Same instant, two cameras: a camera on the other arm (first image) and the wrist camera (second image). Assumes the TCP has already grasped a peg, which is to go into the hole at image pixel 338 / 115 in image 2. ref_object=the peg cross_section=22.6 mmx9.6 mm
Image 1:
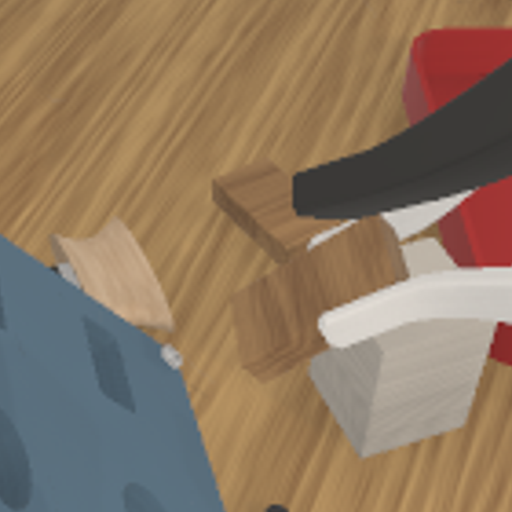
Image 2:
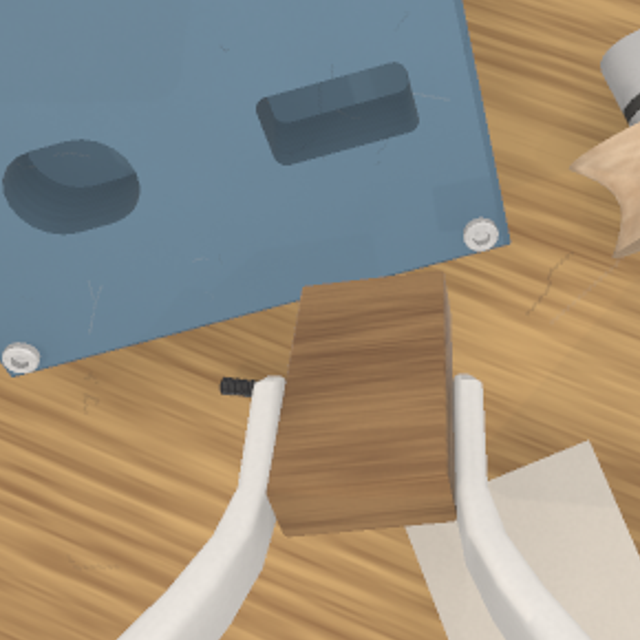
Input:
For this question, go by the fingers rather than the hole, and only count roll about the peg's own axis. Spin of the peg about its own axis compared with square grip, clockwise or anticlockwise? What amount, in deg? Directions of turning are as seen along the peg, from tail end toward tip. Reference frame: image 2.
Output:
anticlockwise, 8°
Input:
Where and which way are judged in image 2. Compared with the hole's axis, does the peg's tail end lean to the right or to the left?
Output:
left
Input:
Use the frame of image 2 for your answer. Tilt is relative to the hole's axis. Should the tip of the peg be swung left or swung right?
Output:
It should be swung left.
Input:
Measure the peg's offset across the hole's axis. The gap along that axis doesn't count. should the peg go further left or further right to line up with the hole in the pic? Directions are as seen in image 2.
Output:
further left
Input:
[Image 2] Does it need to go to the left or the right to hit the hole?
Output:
left
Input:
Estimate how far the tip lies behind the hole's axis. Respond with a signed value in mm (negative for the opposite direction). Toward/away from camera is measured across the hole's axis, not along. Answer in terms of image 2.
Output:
20
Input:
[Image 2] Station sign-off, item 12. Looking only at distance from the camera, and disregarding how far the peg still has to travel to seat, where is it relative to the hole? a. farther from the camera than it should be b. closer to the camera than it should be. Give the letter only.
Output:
a
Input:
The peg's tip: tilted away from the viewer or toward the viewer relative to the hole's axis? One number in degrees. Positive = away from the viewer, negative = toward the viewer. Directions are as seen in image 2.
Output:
-1
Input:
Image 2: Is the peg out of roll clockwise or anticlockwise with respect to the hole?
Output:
clockwise
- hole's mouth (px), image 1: [108, 363]
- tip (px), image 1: [246, 339]
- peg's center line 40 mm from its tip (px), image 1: [393, 256]
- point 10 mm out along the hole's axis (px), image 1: [140, 339]
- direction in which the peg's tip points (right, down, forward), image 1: [-0.79, 0.45, 0.43]
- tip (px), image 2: [377, 302]
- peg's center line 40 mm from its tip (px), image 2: [363, 501]
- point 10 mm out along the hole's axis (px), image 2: [342, 142]
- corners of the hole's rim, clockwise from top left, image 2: [251, 101], [403, 59], [421, 129], [278, 168]
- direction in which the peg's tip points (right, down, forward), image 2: [-0.01, -0.67, 0.74]
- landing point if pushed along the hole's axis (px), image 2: [364, 214]
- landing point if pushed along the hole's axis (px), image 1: [162, 399]
